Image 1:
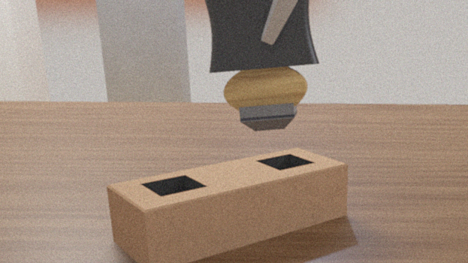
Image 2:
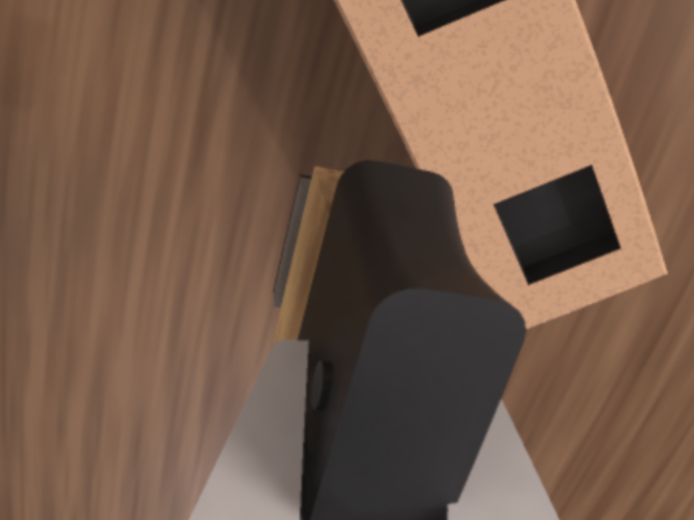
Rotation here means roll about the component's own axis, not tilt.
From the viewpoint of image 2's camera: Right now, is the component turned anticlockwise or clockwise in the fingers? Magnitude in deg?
clockwise, 15 degrees
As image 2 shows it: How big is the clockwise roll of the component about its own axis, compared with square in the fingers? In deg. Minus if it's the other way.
15
